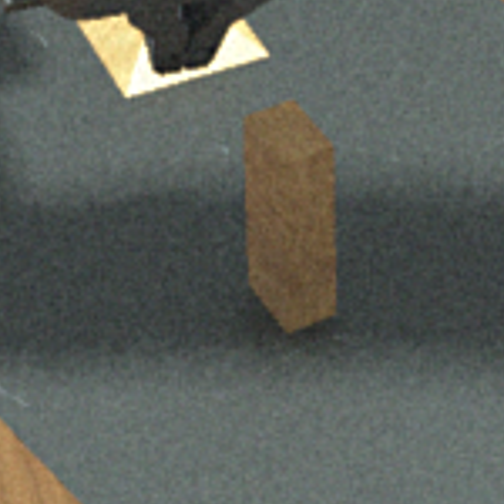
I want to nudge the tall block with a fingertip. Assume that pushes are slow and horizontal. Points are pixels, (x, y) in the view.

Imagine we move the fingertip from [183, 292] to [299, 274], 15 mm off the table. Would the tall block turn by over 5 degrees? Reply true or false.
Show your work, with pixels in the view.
In the view, it goes mostly right.
The center of mass is at [290, 217]. Projected to the push's height, it's at [291, 265].
The push's line passes below the center of mass.
Pushing right, below the center of mass, turns it counterclockwise.
Answer: true
